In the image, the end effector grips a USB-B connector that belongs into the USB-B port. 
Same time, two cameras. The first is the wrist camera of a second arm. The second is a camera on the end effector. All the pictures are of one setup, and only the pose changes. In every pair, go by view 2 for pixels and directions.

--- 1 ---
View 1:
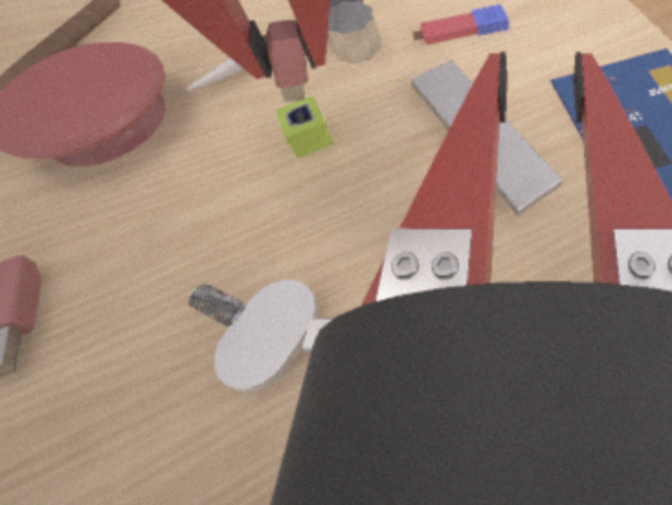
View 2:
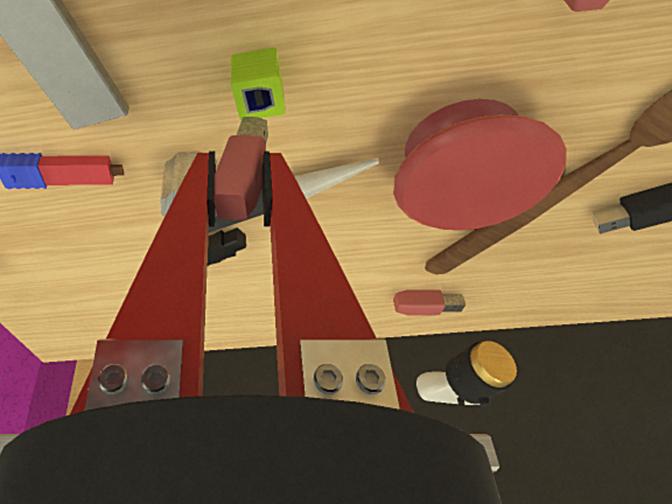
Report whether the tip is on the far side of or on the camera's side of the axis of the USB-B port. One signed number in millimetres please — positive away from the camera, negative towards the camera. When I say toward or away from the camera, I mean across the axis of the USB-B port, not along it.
0.7

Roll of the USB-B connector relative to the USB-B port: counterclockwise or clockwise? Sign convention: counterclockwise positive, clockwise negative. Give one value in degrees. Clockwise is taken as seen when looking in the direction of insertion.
-4

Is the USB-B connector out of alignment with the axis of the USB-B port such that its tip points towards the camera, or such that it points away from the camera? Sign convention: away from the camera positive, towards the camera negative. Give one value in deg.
8

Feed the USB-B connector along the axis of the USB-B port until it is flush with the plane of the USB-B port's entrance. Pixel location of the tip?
[255, 101]

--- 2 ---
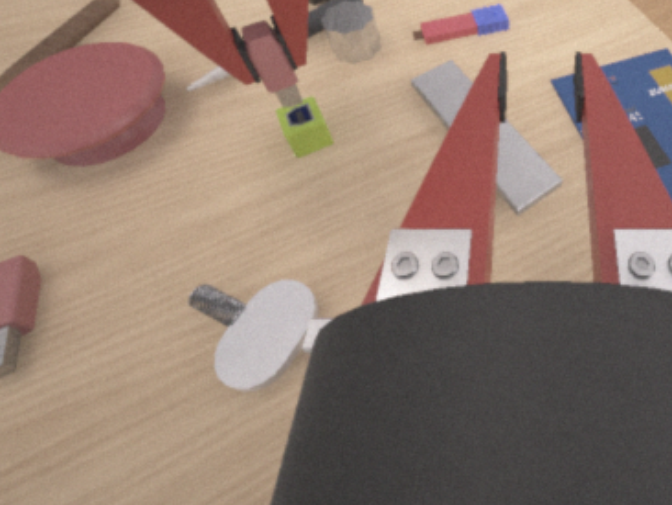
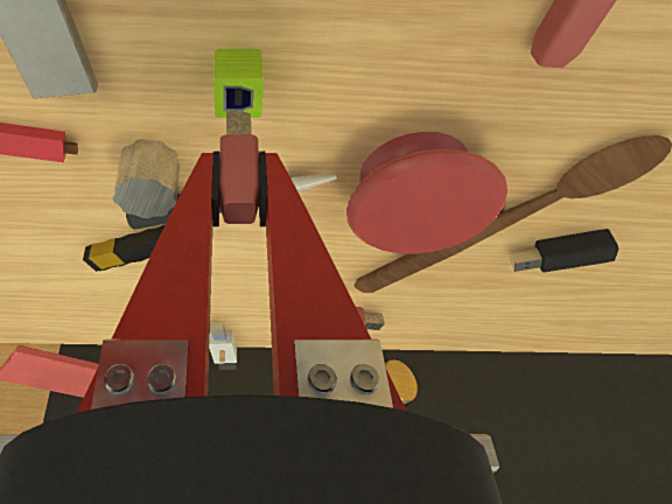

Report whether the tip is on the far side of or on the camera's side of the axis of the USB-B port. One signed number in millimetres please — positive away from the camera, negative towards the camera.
0.0

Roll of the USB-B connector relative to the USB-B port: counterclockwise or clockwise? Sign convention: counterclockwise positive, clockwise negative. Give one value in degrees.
0

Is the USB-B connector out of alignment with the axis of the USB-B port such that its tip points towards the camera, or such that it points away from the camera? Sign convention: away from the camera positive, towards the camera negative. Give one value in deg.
0

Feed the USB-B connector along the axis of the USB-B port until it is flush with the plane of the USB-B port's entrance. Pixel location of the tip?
[238, 98]

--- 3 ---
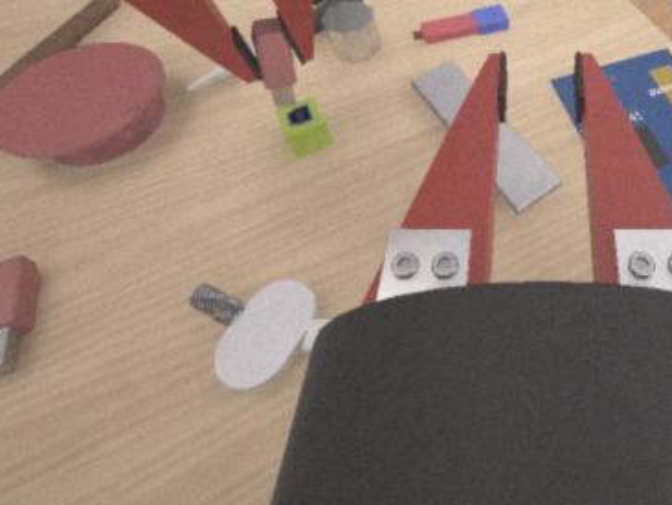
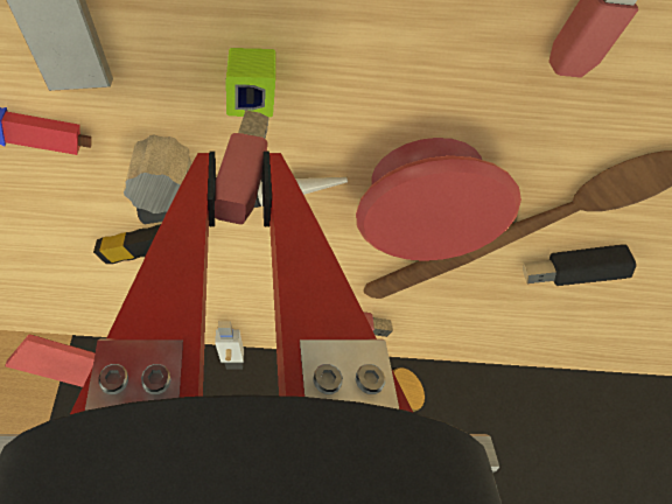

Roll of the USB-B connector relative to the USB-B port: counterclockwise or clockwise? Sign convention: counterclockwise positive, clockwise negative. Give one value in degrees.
-2

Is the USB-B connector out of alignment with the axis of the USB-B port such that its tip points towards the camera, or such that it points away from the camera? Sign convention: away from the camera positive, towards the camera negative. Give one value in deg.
0

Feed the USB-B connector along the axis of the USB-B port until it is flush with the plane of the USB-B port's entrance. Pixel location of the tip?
[257, 98]

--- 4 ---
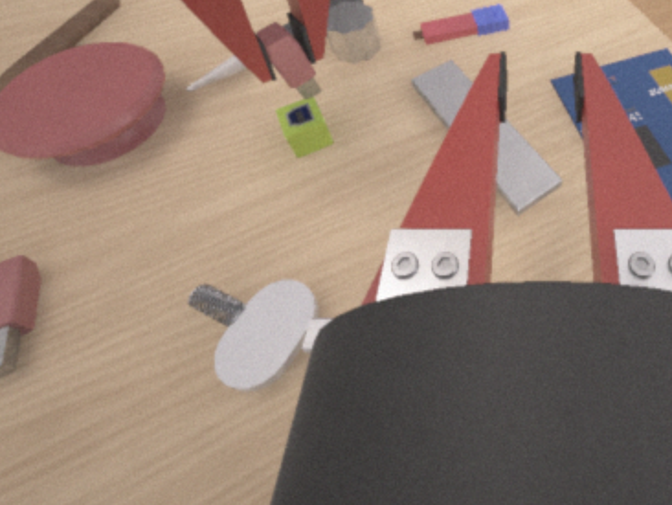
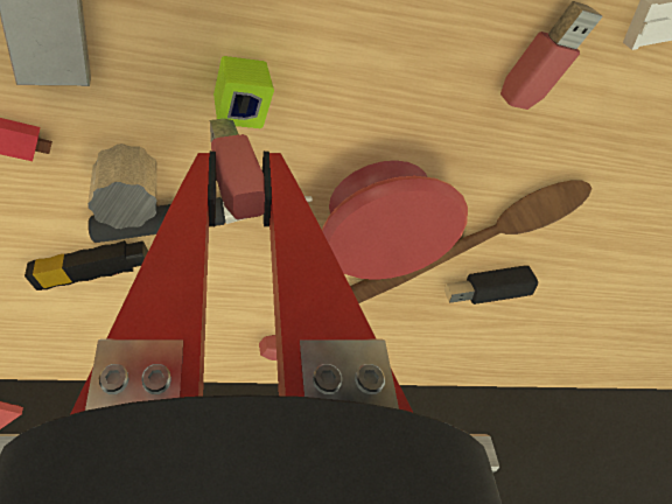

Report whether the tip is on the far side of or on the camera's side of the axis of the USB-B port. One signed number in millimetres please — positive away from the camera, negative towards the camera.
2.1

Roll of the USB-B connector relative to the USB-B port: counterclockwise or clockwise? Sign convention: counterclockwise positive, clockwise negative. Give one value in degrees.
12

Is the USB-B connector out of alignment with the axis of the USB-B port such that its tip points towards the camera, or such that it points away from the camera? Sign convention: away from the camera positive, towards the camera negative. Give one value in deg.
4

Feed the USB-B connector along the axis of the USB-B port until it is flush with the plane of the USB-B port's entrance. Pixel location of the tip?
[219, 116]
